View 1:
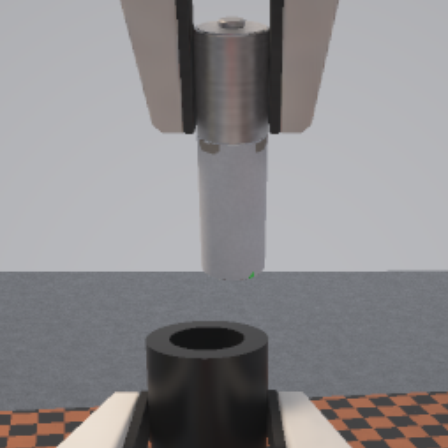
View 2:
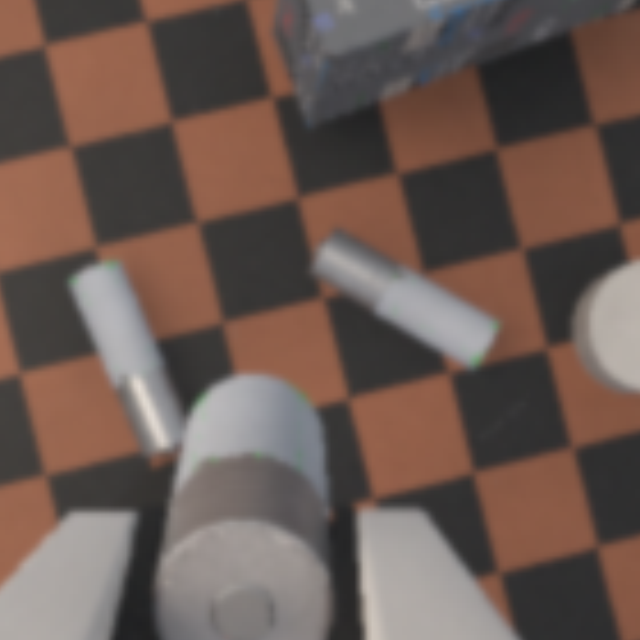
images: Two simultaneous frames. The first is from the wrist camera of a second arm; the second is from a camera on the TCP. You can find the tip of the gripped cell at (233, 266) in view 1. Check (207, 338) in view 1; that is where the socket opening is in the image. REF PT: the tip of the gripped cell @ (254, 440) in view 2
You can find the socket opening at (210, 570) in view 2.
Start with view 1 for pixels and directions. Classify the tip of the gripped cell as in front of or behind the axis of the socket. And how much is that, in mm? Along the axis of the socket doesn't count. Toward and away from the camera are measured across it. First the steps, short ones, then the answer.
Leading end at (233, 266), socket at (207, 338)
Gap along the axis ≈ 12.4 mm
Pushed straight in, it lands at (233, 319)
Its miss has a component of 18.7 px away from the viewer
Scale that way ≈ 1.33 px/mm
Offset = 18.7 / 1.33 = 14.1 mm
Final answer: 14.1 mm behind
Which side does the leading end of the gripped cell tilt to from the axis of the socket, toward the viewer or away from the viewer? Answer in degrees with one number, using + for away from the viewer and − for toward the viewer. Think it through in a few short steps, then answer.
If it were straight, the gripped cell would be seen about 78° from end-on
It's seen about 62° from end-on
Its rear end leans 78 - 62 = 16° toward the viewer, so its leading end points away from the viewer
Final answer: 16
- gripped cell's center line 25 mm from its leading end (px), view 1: (232, 158)
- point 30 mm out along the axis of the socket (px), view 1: (204, 194)
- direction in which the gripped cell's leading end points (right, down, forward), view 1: [0.00, 0.82, 0.57]
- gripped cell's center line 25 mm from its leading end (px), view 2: (249, 512)
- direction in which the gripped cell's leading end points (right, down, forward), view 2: [-0.02, -0.25, 0.97]
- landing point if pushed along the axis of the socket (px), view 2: (257, 441)
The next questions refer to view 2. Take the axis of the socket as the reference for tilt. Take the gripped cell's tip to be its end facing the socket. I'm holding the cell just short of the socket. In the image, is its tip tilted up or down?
Up
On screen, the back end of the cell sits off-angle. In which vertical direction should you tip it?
Up
